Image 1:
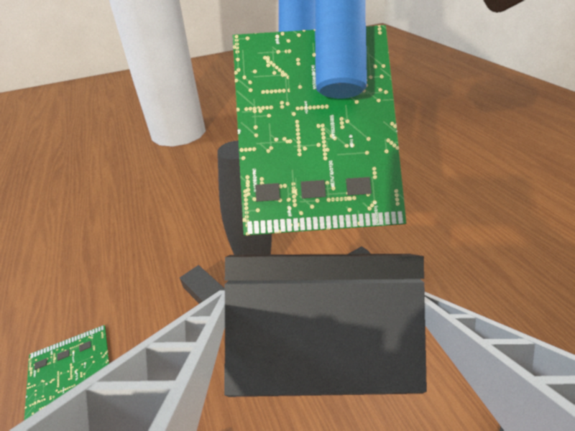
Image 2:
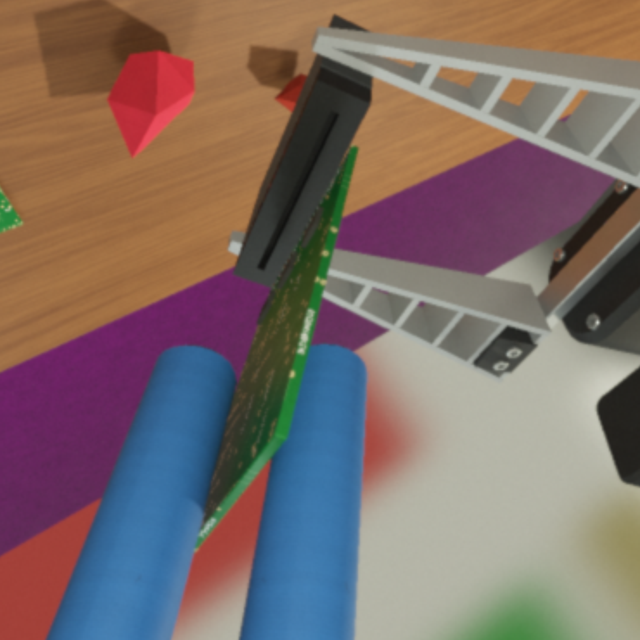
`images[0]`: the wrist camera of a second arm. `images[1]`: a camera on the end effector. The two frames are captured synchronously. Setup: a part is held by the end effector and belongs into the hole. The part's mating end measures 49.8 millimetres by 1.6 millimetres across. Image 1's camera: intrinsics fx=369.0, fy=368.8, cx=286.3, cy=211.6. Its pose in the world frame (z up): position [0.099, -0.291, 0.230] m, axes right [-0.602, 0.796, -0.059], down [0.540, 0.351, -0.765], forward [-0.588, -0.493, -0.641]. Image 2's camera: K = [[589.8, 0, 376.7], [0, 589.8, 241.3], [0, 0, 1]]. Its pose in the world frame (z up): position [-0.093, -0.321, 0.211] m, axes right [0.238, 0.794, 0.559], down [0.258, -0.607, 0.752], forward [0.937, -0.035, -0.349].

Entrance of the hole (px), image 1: (322, 255)
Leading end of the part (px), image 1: (325, 229)
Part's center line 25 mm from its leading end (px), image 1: (318, 150)
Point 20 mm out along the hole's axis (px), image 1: (322, 192)
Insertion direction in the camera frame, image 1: [0.00, 1.00, -0.05]
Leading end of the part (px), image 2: (309, 226)
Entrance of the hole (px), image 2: (293, 199)
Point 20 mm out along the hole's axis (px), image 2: (280, 254)
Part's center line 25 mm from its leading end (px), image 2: (284, 307)
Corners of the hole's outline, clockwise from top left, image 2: (330, 110), (339, 114), (264, 270), (256, 267)
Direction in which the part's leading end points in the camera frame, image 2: [0.11, -0.65, 0.75]
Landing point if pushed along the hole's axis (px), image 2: (313, 205)
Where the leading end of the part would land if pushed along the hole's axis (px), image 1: (325, 256)
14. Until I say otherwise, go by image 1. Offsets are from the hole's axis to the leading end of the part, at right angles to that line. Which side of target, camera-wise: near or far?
Near.
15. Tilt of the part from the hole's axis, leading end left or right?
Right
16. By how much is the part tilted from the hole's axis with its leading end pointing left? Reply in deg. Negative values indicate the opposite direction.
-4
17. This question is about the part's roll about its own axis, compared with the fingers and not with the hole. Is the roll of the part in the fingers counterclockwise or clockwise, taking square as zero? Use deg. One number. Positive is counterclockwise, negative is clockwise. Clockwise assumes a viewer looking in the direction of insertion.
-29
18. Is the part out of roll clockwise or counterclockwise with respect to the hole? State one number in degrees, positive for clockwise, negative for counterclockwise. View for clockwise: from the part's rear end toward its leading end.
1
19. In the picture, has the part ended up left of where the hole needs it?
No
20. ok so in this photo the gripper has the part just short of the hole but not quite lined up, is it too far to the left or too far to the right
too far to the right
